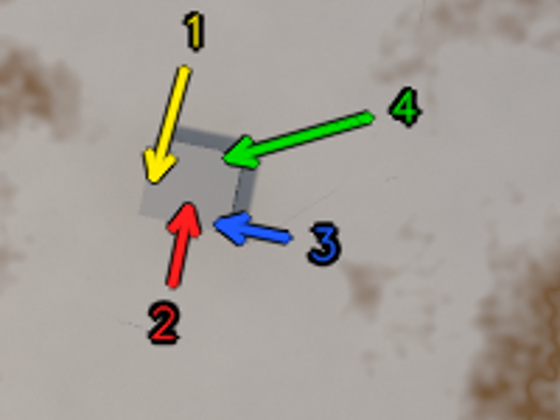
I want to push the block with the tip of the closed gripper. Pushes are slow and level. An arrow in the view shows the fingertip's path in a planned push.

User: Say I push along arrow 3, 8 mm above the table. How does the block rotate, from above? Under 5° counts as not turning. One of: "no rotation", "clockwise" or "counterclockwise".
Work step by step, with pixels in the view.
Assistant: The push goes from (286, 237) to (220, 224).
In the view, it goes mostly left.
The center of mass is at (193, 184).
The push's line passes below the center of mass.
Pushing left, below the center of mass, turns it clockwise.
Answer: clockwise
